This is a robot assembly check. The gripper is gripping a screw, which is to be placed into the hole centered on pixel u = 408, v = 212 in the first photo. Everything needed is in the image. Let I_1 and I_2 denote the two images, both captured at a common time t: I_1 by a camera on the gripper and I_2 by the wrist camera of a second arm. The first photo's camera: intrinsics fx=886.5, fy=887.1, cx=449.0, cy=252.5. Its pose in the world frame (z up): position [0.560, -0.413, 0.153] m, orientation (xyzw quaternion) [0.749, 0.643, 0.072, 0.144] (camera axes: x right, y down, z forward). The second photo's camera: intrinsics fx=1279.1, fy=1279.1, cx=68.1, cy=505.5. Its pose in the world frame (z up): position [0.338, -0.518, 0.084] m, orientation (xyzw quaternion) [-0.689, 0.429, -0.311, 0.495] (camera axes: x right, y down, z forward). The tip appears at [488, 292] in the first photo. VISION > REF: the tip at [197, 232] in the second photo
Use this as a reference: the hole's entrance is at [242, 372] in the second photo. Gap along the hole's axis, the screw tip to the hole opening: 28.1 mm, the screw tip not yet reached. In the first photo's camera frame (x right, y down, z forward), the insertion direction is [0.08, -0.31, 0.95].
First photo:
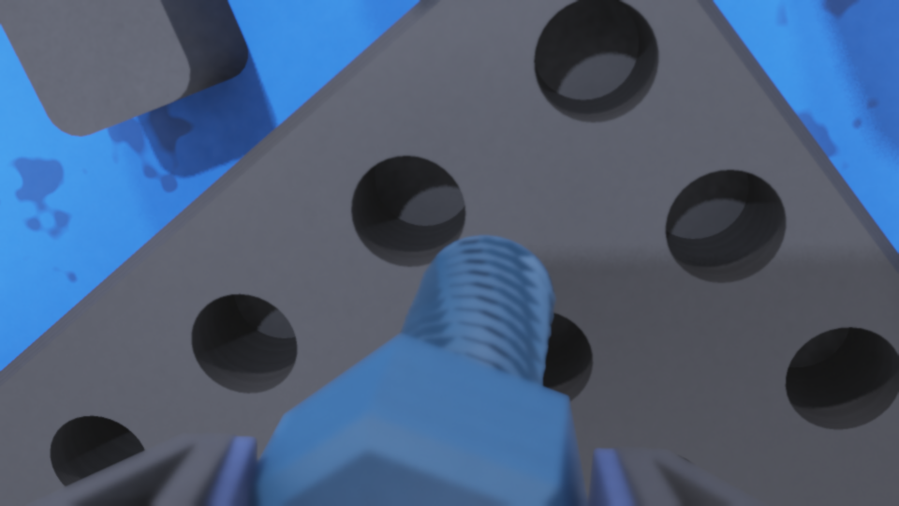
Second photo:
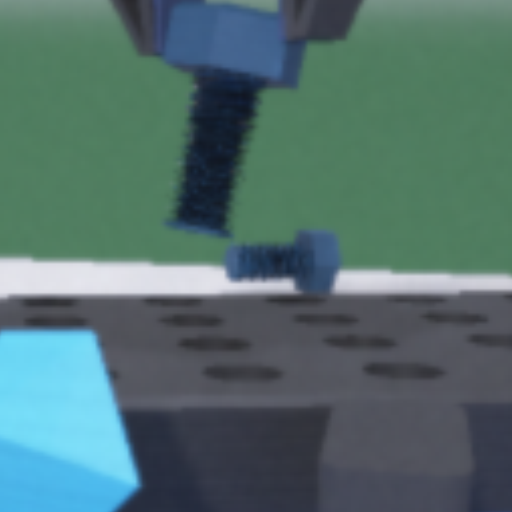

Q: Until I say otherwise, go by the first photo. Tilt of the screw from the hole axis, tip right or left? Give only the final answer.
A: right
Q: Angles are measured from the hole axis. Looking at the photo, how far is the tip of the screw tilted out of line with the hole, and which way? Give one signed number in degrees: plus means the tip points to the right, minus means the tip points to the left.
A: 3°
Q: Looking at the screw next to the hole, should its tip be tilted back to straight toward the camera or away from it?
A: Its tip should be tilted back away from the camera.
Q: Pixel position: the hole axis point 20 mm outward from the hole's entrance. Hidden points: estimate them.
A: [389, 253]
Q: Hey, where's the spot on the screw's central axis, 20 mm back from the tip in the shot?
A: [461, 392]
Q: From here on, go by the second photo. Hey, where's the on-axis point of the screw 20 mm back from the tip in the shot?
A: [217, 135]
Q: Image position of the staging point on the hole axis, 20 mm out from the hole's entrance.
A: [247, 277]
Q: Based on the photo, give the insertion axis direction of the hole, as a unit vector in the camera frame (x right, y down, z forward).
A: [0.00, 0.95, 0.32]
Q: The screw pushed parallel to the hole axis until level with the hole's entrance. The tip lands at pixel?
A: [193, 363]
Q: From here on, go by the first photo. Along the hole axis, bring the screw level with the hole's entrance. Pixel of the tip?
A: [495, 225]
